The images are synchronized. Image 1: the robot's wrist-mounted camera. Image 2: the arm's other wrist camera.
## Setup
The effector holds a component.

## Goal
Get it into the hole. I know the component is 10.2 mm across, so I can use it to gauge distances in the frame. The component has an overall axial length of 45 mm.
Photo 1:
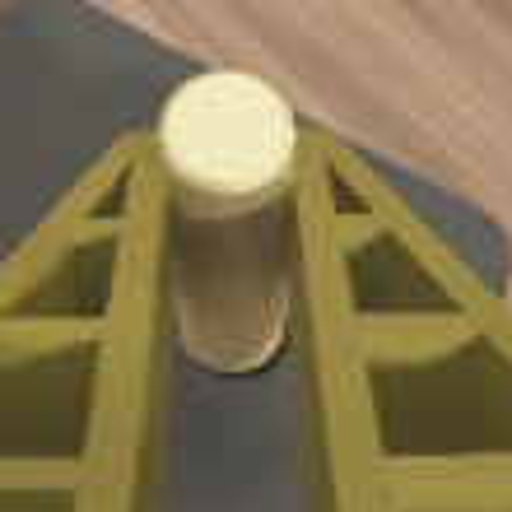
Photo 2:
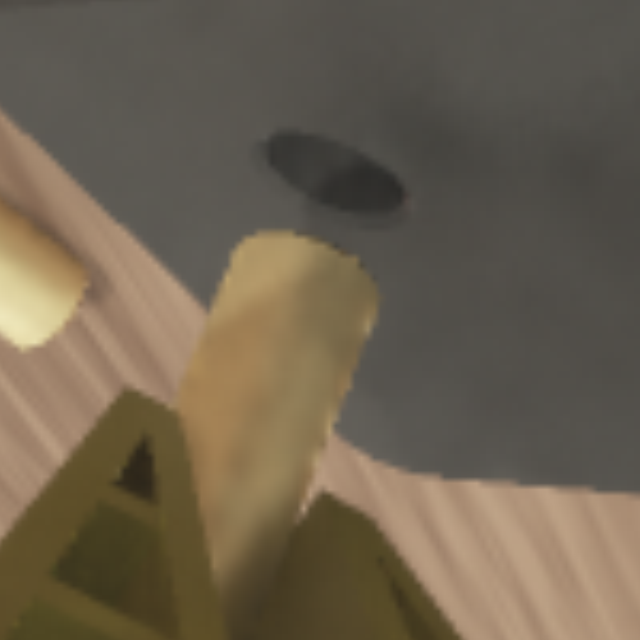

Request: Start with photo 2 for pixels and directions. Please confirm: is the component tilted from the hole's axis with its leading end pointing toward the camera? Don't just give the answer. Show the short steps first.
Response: Leading end at x=310, y=270
10 mm back along its center line: x=260, y=395
If it were straight, that would be at x=255, y=399
The difference has a component of 4.6 px toward the camera
At about 5.65 px/mm, that's 4.6 / 5.65 = 0.8 mm
Its rear end leans asin(0.8 / 10) = 5° that way, so its leading end points away from the camera
Answer: No
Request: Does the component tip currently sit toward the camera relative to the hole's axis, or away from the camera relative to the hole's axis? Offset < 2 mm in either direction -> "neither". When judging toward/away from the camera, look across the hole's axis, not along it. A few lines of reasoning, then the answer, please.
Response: Photo 2: leading end at x=310, y=270, hole at x=330, y=181
Photo 1: leading end at x=231, y=322, hole at x=236, y=327
Let g be the gap along the axis, d the offset away from photo 2's camera, and s the offset to the right in photo 2
s ≈ 1.1 mm
In photo 2 it looks 5.9 mm out along the axis: 0.89 g + 0.45 d = 5.9
In photo 1 it looks 0.5 mm out along the axis: 0.39 g + 0.9 d - 0.2 s = 0.5
Solving: g = 8.0 mm, d = -2.7 mm
Answer: Toward
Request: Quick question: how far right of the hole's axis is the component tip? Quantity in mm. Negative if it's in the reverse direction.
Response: 1.1
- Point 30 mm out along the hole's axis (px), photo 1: x=234, y=189
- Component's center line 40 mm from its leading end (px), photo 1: x=227, y=155
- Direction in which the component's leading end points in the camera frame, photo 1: [0.03, 0.52, 0.85]
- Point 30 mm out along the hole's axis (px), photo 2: x=164, y=567
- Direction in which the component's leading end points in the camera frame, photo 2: [0.36, -0.78, 0.51]
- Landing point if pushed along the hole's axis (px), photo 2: x=352, y=171
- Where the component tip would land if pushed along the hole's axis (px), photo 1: x=232, y=355
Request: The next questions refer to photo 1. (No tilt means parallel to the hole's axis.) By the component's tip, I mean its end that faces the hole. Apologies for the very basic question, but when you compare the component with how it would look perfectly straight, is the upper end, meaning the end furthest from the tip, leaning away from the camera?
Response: No
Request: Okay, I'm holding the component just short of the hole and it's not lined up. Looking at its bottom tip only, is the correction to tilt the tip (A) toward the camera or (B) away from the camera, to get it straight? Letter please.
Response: A
